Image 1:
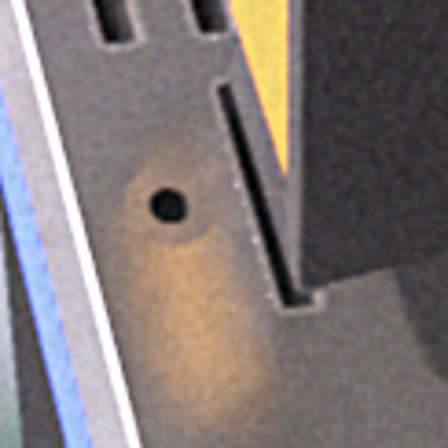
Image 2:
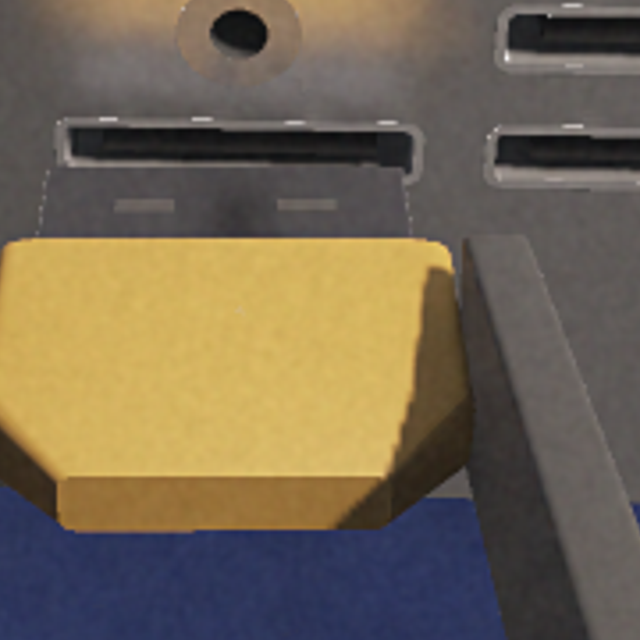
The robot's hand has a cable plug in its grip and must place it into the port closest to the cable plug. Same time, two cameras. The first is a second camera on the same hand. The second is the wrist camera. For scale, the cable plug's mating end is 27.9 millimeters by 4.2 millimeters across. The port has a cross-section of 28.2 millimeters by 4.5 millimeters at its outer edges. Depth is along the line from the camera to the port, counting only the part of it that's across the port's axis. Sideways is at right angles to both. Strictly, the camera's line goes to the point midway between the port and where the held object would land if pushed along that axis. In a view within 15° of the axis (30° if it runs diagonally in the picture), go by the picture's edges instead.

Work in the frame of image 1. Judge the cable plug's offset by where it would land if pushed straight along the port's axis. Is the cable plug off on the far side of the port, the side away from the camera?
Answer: No

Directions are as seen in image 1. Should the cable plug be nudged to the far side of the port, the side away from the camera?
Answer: Yes

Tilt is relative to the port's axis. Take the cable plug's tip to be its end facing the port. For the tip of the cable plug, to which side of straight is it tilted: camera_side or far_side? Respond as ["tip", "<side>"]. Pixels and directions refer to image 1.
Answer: ["tip", "camera_side"]

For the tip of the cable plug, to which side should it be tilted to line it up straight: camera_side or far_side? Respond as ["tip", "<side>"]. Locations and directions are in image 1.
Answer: ["tip", "far_side"]

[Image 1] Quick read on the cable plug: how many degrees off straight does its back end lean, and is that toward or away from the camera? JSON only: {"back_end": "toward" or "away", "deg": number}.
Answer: {"back_end": "away", "deg": 3}
